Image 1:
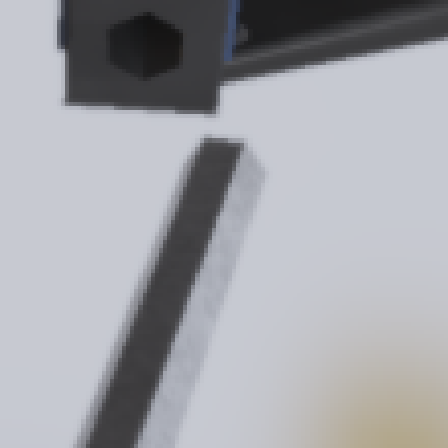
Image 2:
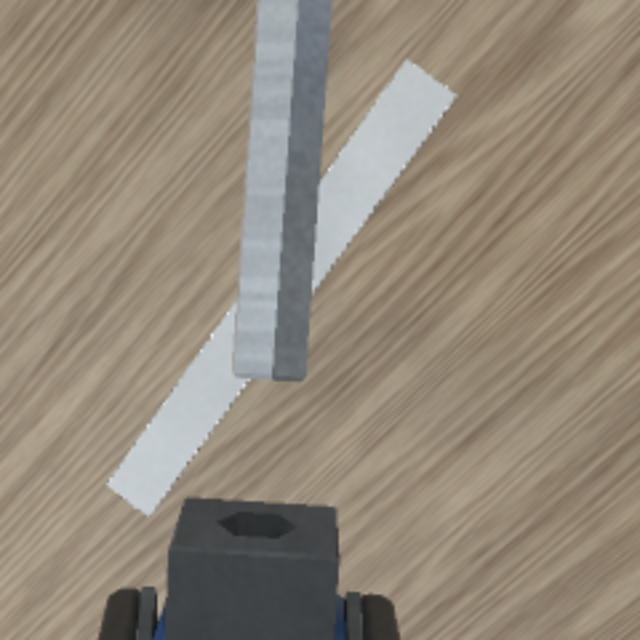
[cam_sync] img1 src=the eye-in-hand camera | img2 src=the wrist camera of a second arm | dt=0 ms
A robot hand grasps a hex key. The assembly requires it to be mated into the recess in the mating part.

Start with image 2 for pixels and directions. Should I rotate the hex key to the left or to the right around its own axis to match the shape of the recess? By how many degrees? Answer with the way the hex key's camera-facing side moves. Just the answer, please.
Right, 23 degrees
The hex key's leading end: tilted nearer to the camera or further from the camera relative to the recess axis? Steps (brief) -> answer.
If it were straight, the hex key would be seen about 77° from end-on
It's seen about 89° from end-on
Its back end leans 89 - 77 = 12° further from the camera, so its leading end points nearer to the camera
=> Nearer
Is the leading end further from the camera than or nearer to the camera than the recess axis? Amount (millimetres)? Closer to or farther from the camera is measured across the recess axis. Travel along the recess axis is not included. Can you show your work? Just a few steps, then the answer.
Image 2: leading end at [267, 379], recess at [257, 524]
Image 1: leading end at [226, 164], recess at [145, 47]
Let g be the gap along the axis, d the offset away from image 2's camera, and s the offset to the right in image 2
s ≈ 0.3 mm
In image 2 it looks 13.9 mm out along the axis: 0.94 g + 0.34 d = 13.9
In image 1 it looks 8.3 mm across the axis (right is positive): -1.0 d - 0.02 s = 8.3
Solving: g = 17.8 mm, d = -8.3 mm
=> Nearer, 8.3 mm
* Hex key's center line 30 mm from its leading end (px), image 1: [145, 388]
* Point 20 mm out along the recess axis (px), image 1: [137, 177]
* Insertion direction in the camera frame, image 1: [0.07, -0.68, 0.73]
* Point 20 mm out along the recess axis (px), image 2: [267, 340]
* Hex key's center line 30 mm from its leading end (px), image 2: [289, 67]
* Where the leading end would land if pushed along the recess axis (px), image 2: [258, 553]
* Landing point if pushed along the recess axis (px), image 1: [228, 49]
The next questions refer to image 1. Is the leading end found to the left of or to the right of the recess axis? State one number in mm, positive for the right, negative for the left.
8.3
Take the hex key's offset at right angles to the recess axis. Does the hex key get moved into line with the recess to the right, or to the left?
left
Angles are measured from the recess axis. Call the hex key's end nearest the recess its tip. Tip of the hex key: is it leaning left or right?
Right.
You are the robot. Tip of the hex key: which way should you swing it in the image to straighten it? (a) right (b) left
b
